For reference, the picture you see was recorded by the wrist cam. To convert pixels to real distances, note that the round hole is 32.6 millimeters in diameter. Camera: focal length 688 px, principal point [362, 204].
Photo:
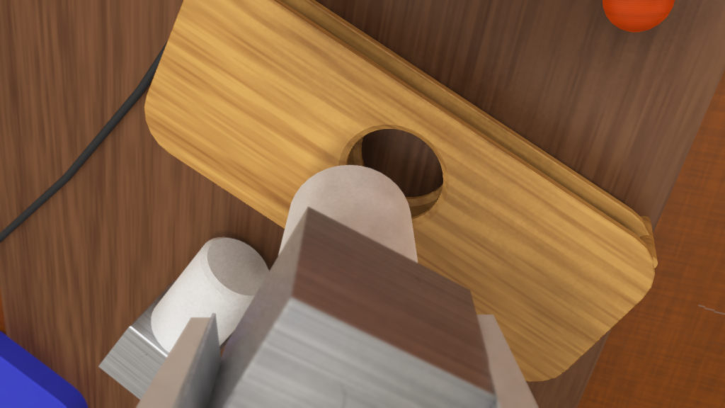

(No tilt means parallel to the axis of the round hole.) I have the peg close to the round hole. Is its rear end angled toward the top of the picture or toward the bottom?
Top
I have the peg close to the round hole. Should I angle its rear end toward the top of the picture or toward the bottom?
Bottom
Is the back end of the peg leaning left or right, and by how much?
Right, 16.1°
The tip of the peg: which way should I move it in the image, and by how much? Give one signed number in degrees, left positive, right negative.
-16.1°
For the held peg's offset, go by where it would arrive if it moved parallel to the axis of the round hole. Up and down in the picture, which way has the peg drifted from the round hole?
Up
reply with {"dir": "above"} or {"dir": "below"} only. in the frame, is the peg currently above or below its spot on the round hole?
{"dir": "above"}
